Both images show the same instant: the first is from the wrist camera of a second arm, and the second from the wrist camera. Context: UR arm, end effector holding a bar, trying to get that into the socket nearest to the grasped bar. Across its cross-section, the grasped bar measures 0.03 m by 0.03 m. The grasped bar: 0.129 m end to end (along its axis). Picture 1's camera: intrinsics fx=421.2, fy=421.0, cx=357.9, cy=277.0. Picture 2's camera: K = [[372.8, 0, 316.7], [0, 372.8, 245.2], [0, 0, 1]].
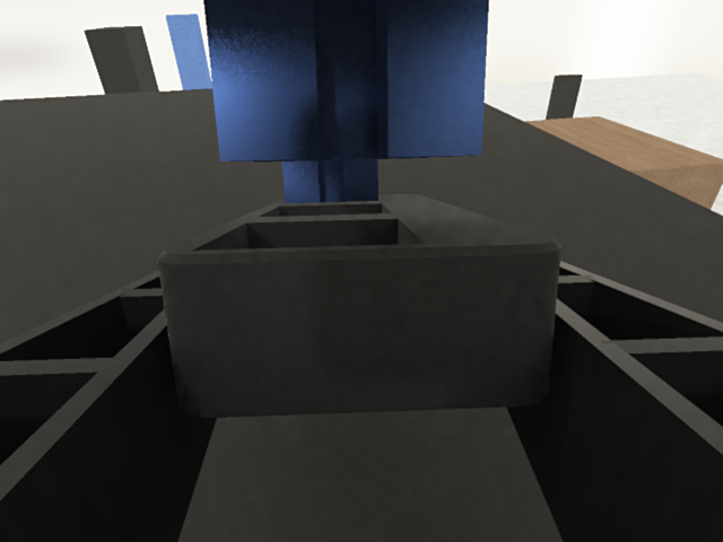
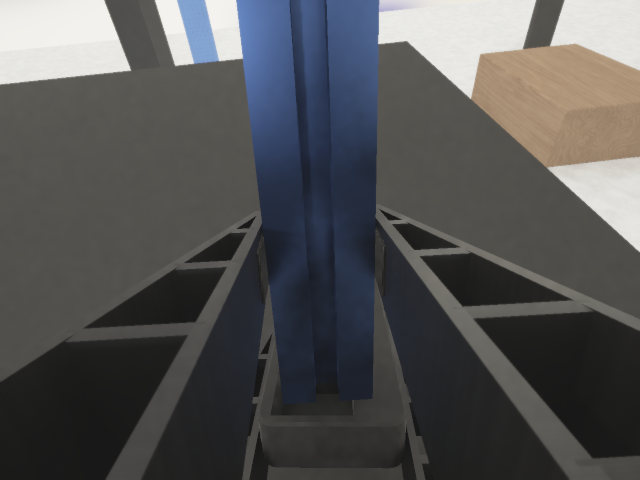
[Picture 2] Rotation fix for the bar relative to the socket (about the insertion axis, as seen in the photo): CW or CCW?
CW
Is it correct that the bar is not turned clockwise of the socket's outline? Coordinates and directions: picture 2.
Yes
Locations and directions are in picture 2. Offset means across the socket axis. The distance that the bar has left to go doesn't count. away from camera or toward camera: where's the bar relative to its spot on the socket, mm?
toward camera, 5 mm
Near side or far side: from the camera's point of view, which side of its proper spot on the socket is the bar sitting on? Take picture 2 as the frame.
Near side
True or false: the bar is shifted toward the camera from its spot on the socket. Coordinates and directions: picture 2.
True
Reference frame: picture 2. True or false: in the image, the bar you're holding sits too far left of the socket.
False
